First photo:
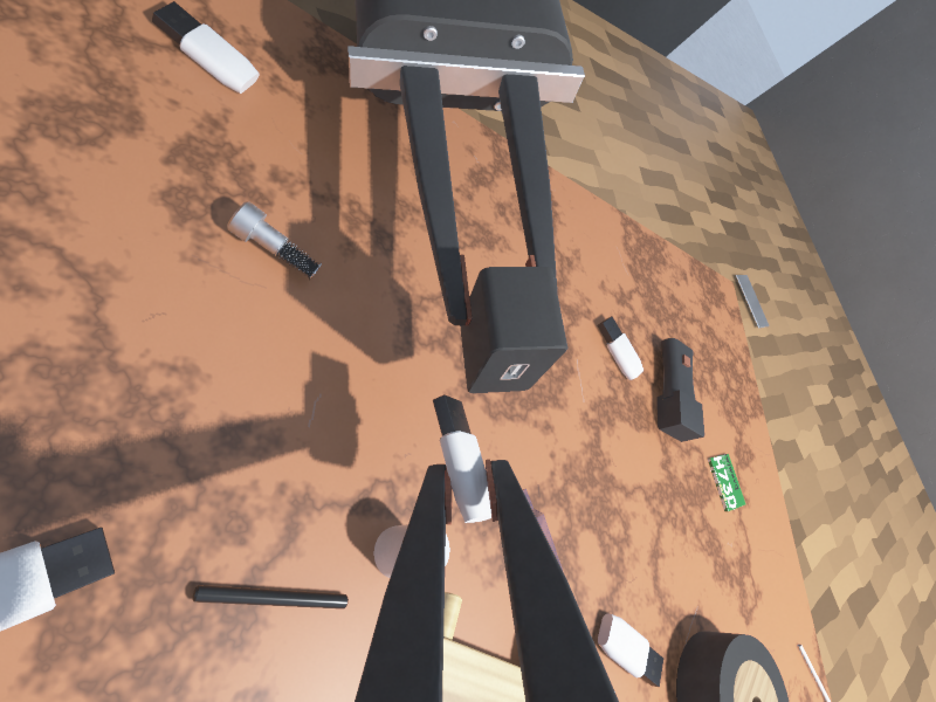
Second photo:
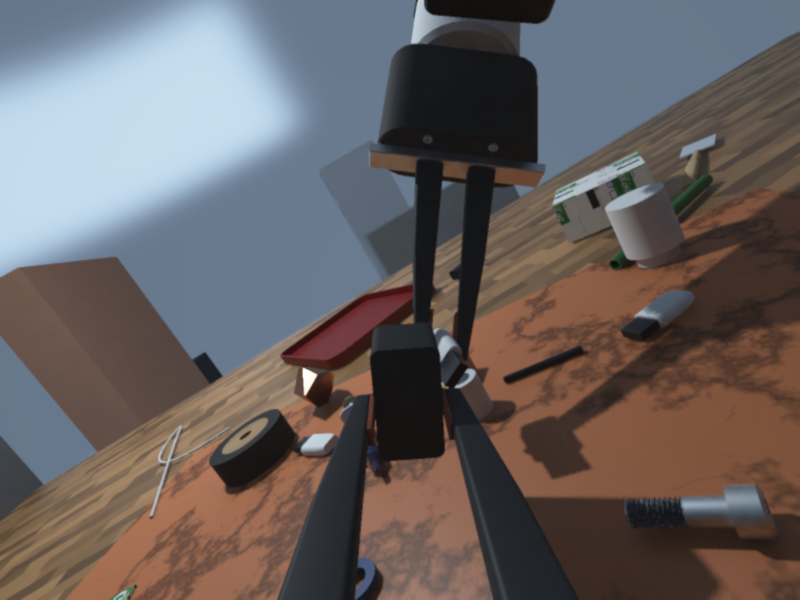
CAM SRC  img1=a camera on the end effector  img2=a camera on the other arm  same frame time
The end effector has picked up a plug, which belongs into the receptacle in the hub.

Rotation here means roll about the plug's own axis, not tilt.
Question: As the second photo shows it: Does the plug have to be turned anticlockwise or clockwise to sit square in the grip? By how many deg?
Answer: anticlockwise, 25°

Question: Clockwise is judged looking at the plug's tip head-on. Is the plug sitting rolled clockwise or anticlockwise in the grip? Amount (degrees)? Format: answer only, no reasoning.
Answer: clockwise, 25°

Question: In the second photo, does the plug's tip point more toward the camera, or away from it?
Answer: toward

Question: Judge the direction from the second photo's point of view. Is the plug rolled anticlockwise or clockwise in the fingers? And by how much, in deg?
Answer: clockwise, 25°

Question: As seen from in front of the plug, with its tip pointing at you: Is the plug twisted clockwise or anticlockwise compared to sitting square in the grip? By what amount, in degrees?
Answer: clockwise, 25°
